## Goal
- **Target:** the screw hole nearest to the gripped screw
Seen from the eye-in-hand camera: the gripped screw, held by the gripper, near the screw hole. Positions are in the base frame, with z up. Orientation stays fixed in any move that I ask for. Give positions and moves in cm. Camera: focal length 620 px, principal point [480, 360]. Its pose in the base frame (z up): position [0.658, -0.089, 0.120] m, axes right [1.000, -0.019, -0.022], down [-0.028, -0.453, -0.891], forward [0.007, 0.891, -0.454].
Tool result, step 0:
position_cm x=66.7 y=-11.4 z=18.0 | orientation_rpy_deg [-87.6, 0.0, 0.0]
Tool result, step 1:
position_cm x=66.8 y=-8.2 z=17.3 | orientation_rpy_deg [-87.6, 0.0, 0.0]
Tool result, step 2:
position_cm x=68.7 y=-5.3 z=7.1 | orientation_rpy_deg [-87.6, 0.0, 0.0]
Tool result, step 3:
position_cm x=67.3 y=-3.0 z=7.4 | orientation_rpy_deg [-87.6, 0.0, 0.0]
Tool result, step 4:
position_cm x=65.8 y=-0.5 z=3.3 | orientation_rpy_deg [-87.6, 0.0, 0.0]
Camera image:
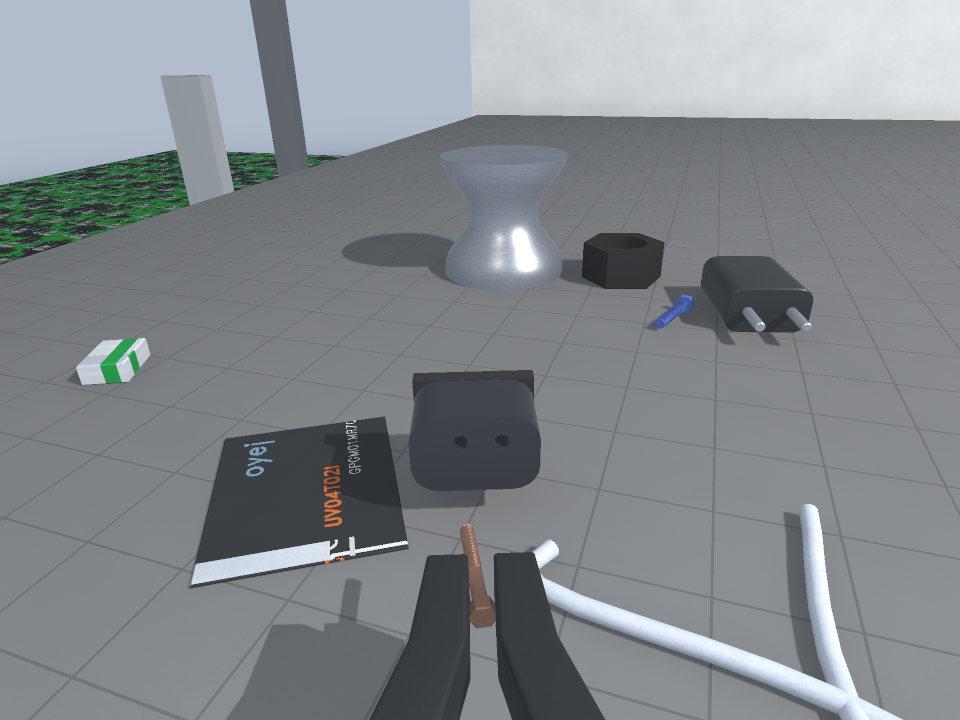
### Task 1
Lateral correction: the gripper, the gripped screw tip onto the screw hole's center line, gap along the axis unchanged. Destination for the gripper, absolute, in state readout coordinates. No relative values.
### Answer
x=65.6 y=-0.5 z=3.1
